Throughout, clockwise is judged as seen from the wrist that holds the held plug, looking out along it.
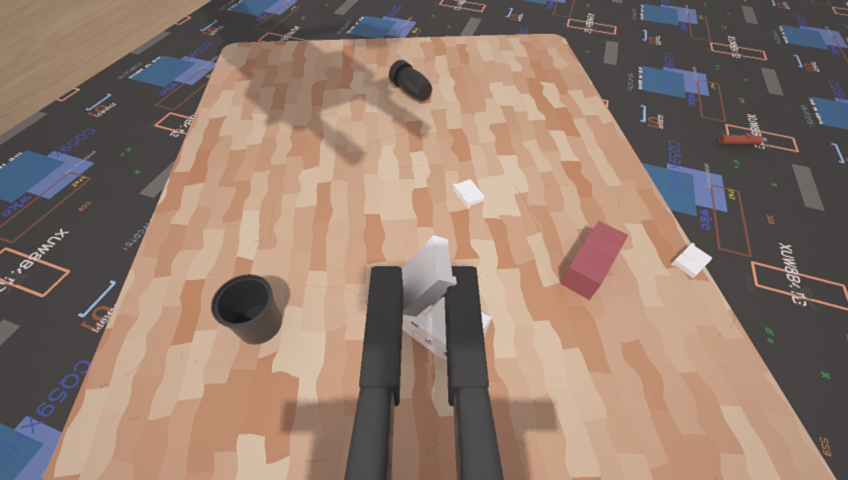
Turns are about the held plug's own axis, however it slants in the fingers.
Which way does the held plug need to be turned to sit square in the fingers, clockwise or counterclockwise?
counterclockwise
